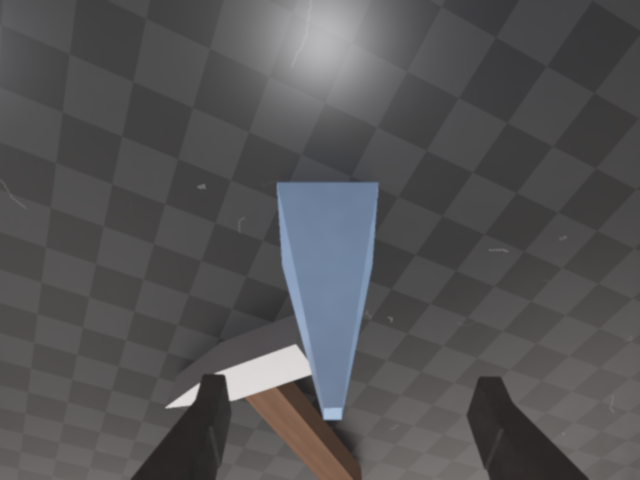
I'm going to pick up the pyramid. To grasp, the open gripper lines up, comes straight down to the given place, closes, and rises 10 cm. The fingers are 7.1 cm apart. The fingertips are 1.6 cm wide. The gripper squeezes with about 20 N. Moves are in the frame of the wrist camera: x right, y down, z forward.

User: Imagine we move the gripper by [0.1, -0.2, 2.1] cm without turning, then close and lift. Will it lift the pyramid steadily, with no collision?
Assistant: Yes

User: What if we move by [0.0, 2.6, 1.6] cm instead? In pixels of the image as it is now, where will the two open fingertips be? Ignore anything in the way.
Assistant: [240, 452] and [453, 454]
